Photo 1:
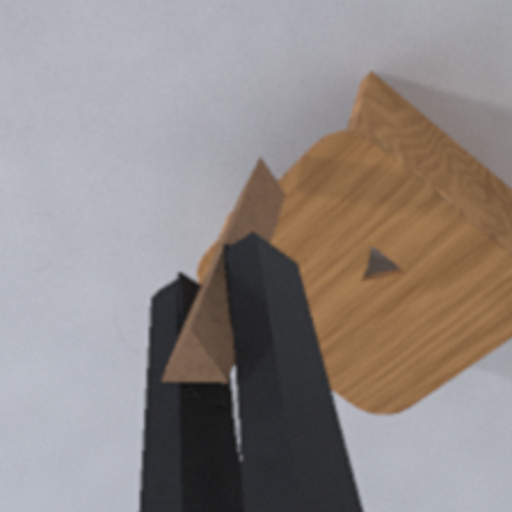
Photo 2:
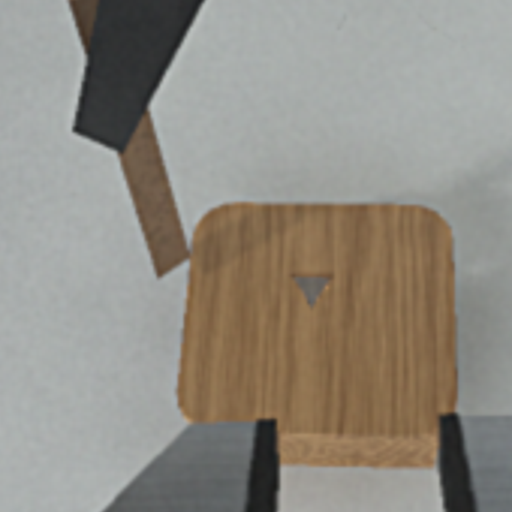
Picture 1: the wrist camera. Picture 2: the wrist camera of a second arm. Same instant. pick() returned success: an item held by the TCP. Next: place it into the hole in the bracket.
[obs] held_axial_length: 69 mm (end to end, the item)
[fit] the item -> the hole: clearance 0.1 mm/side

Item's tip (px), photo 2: x=167, y=262

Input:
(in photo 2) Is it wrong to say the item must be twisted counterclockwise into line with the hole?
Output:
No

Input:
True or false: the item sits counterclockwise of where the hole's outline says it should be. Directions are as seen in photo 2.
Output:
False.
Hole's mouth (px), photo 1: x=380, y=267
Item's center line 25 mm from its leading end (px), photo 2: x=141, y=176
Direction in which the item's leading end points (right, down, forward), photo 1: [0.14, -0.42, 0.90]
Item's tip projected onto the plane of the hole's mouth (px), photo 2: x=171, y=273

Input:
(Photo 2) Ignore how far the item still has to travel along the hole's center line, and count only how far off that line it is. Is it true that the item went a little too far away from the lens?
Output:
Yes

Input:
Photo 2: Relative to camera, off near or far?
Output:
Far

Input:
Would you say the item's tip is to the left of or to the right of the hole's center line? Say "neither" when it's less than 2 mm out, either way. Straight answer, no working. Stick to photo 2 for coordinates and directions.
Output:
Left

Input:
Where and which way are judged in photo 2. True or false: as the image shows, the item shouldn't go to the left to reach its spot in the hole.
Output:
True
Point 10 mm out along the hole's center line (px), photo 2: x=310, y=262
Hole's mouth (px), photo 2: x=312, y=284
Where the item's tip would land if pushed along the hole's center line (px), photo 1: x=267, y=166
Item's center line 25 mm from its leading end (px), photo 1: x=242, y=232
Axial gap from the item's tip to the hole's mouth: 5 mm
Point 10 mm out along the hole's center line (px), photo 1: x=373, y=299

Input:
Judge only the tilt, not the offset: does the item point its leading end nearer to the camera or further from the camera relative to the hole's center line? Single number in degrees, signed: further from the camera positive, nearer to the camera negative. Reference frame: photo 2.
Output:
-14.4

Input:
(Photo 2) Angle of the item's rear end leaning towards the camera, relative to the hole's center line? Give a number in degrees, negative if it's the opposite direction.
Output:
-14.4
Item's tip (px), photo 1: x=261, y=181
